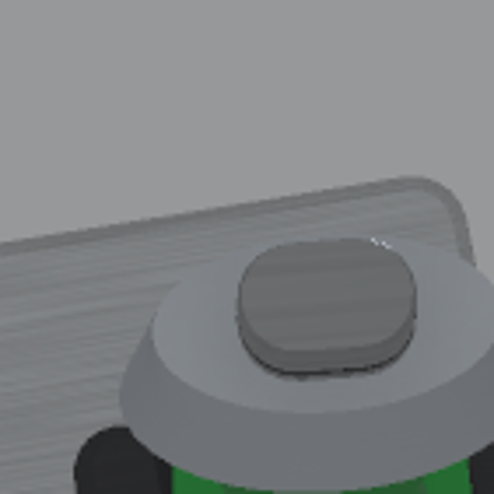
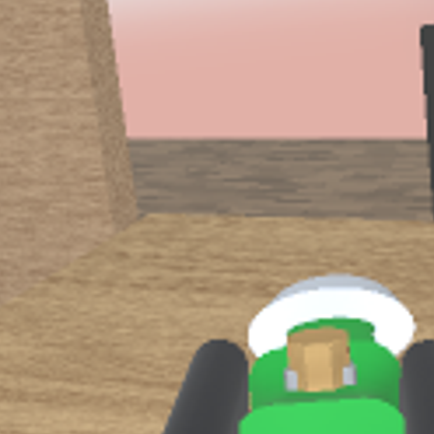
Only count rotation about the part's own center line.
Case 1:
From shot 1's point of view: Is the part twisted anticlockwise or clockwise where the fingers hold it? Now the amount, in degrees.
5° clockwise
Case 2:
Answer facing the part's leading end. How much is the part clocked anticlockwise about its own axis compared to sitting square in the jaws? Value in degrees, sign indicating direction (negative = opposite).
-5
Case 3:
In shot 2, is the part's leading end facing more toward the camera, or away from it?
away
